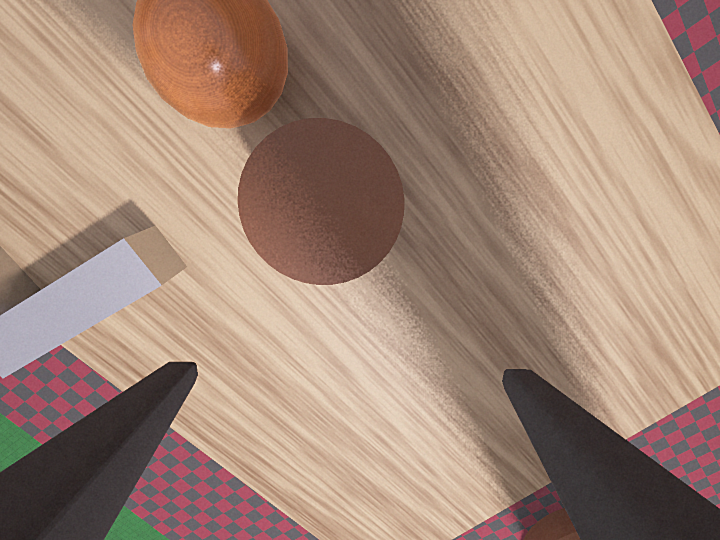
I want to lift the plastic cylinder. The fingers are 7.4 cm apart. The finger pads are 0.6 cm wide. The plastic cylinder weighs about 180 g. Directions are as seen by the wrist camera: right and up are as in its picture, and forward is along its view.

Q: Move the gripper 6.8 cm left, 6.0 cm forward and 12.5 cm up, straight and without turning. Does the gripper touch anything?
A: Yes
